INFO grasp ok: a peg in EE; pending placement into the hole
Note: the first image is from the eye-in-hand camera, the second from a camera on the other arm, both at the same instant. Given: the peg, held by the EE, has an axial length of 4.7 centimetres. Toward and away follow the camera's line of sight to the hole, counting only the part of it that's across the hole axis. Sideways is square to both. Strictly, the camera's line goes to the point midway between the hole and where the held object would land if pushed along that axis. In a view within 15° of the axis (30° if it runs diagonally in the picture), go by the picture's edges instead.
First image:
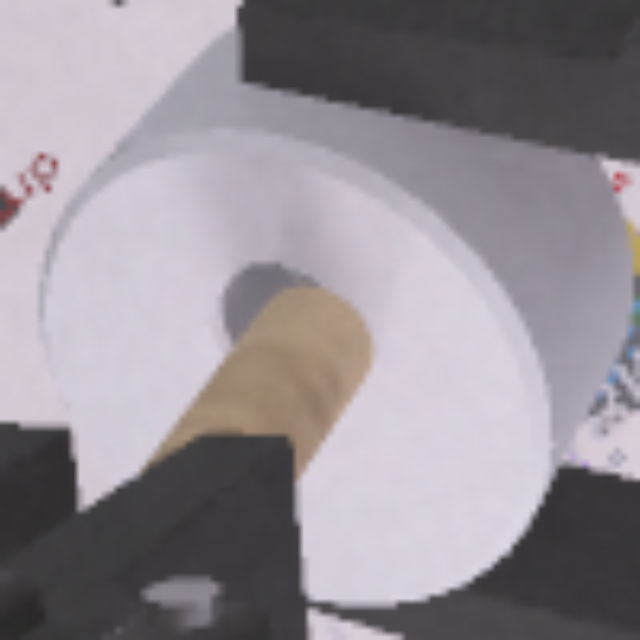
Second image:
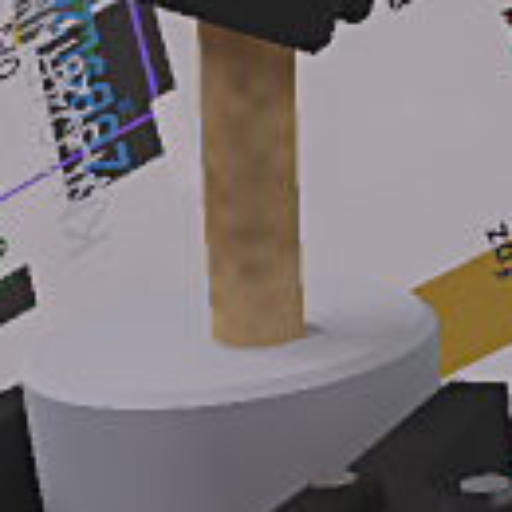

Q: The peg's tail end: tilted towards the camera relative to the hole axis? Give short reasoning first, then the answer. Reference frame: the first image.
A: Tip at (316, 341)
10 mm back along its center line: (274, 400)
If it were straight, that would be at (270, 407)
The difference has a component of 7.8 px towards the camera
At about 8.76 px/mm, that's 7.8 / 8.76 = 0.9 mm
Its tail end leans asin(0.9 / 10) = 5° that way, so its tip points away from the camera
Answer: Yes
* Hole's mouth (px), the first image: (278, 329)
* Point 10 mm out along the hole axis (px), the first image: (232, 394)
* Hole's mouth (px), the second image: (272, 328)
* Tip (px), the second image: (258, 332)
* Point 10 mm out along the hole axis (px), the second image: (263, 242)
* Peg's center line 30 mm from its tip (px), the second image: (247, 65)
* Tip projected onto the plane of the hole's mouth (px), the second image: (258, 337)
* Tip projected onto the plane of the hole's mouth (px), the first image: (318, 337)
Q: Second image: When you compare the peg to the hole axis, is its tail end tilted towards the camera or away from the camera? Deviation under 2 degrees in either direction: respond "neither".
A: Towards
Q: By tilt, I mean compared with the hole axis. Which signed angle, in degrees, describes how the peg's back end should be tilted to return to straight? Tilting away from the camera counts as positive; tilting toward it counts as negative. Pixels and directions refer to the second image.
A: +4°
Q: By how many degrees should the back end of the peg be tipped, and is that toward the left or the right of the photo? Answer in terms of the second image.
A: 3°, toward the left.
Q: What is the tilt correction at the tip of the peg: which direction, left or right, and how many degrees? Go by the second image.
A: Right, 3°
